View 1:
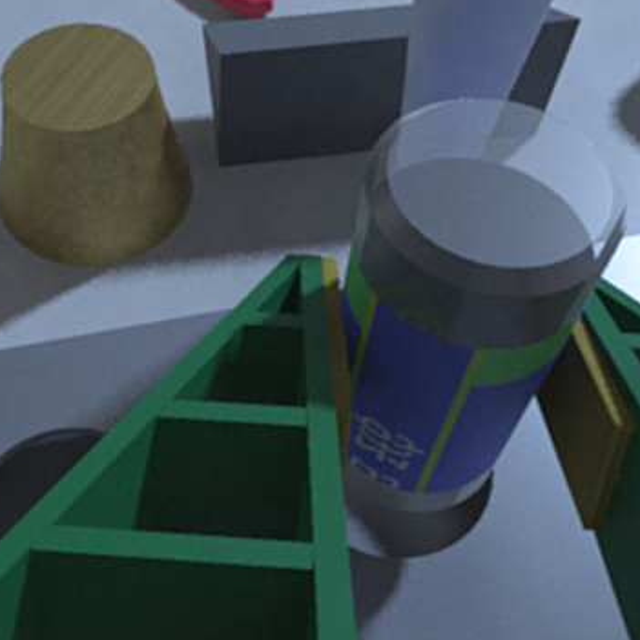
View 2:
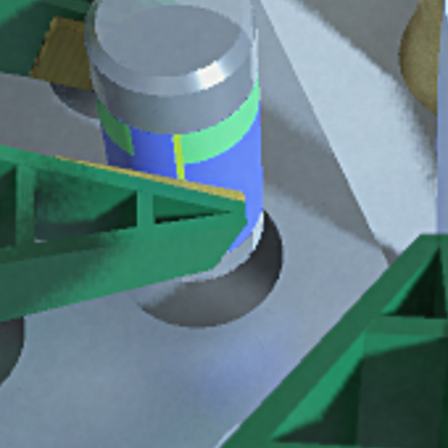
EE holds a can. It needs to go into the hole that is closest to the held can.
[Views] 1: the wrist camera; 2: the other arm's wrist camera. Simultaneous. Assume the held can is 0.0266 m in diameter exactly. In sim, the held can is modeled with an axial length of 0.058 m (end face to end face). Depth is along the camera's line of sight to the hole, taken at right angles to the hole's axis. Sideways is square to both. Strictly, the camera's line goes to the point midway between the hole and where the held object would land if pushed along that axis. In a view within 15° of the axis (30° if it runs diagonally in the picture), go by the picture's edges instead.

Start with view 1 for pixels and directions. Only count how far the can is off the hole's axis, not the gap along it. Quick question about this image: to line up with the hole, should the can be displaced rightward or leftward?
It should be displaced leftward.
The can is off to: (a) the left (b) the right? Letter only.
b
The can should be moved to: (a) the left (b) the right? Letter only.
a
